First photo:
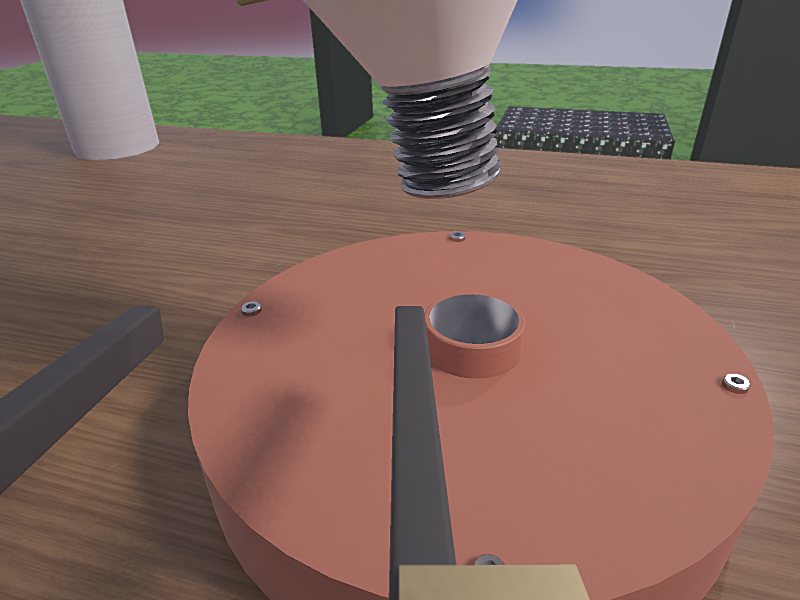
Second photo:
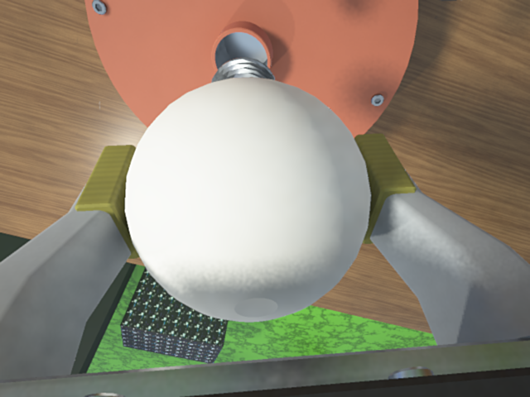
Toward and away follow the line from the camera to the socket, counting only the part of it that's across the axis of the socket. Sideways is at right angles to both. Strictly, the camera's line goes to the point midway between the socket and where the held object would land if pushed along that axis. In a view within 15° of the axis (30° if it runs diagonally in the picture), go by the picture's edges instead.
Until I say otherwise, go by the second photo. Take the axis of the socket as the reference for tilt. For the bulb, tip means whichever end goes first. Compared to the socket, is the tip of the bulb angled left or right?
Left.

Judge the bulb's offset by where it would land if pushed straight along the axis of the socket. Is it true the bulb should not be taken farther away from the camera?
No

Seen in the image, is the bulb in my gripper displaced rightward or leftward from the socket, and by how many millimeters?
Rightward, 5.5 mm

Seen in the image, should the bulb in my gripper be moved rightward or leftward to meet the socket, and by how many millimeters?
Leftward, 5.5 mm

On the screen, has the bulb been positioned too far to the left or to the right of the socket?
It has been positioned too far to the right.
